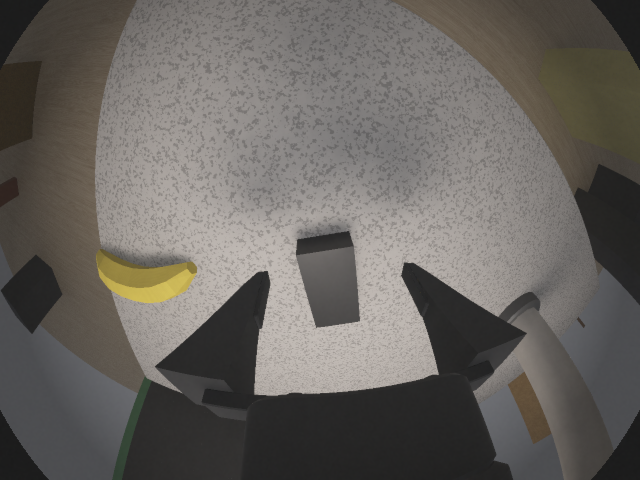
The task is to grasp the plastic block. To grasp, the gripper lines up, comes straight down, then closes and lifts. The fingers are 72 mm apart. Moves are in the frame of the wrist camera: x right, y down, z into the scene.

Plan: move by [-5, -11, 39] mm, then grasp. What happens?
It's held firmly, and lifts cleanly.

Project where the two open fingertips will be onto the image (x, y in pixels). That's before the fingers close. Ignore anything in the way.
[274, 252] and [376, 247]
